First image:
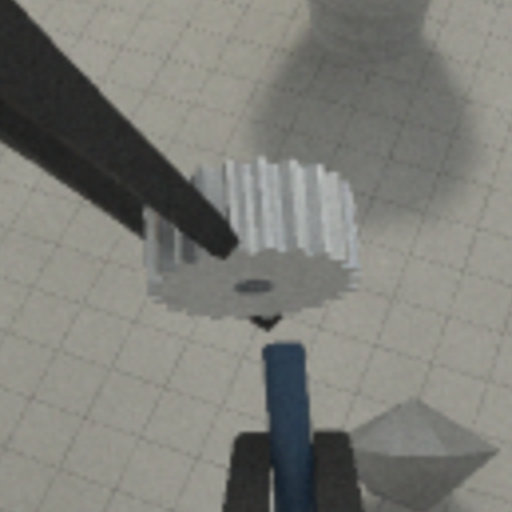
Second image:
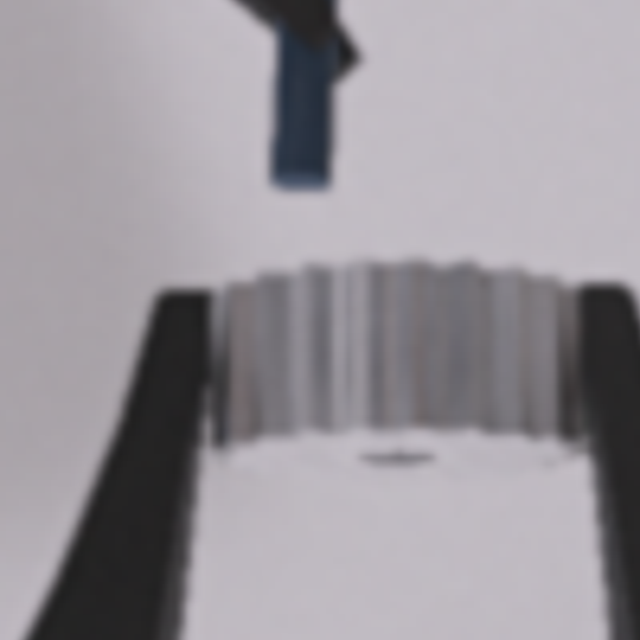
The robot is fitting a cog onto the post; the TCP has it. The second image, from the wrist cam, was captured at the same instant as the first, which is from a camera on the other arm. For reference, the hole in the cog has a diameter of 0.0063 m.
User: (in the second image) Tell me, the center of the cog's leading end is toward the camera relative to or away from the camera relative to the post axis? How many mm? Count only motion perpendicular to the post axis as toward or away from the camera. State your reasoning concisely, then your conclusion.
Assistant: The second image: leading end at x=396, y=302, post at x=300, y=183
The first image: leading end at x=254, y=287, post at x=283, y=346
Let g be the gap along the axis, d the offset away from the second image's camera, and s the offset to the right in the second image
s ≈ 8.4 mm
In the second image it looks 9.4 mm out along the axis: 0.96 g + 0.28 d - 0.01 s = 9.4
In the first image it looks -3.3 mm across the axis (right is positive): 0.98 d + 0.18 s = -3.3
Solving: g = 11.3 mm, d = -4.9 mm
Final answer: Toward, 4.9 mm
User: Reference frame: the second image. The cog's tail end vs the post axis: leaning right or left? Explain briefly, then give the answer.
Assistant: Leading end at x=396, y=302
10 mm back along its center line: x=397, y=423
If it were straight, that would be at x=391, y=423
The difference has a component of 5.1 px right
At about 12.41 px/mm, that's 5.1 / 12.41 = 0.4 mm
Its tail end leans asin(0.4 / 10) = 2° that way, so its leading end points left
Final answer: Right
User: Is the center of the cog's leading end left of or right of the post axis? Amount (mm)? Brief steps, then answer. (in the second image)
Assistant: Leading end at x=396, y=302, post at x=300, y=183
Gap along the axis ≈ 11.2 mm
Pushed straight on, it lands at x=400, y=171
Its miss has a component of 99.5 px right
Scale that way ≈ 11.84 px/mm
Offset = 99.5 / 11.84 = 8.4 mm
Final answer: Right, 8.4 mm
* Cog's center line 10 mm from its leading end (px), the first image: x=249, y=221
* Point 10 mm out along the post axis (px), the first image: x=277, y=274
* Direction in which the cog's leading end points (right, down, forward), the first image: [0.05, 0.94, -0.34]
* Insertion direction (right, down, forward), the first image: [0.06, 0.95, -0.31]
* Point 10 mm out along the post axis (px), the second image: x=295, y=297
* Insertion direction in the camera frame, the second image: [0.06, -0.95, 0.32]
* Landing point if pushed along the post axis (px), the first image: x=260, y=364
